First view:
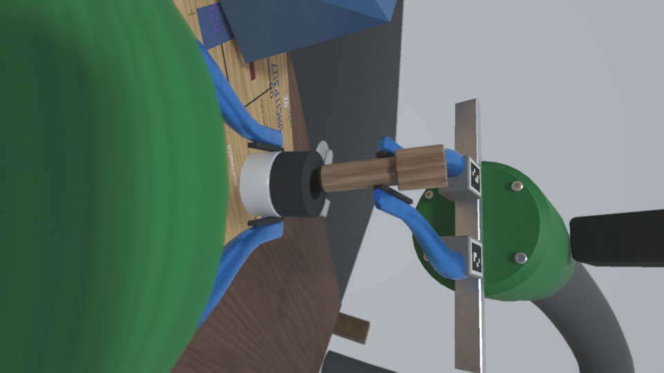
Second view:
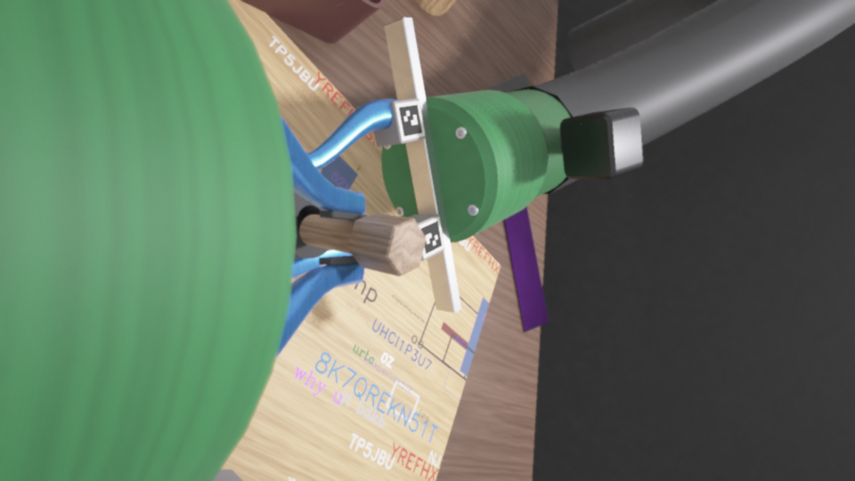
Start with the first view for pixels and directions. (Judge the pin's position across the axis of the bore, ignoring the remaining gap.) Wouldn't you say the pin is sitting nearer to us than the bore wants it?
No

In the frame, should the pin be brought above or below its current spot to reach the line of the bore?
Below

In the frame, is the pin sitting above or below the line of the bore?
Above

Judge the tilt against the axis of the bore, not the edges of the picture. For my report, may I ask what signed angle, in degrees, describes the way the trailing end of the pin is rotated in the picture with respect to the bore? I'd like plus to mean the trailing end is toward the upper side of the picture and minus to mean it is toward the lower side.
+5°

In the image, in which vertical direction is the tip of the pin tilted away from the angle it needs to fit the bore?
Down

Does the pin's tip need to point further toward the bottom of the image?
No

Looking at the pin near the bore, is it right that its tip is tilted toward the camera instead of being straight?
Yes

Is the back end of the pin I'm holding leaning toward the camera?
No.
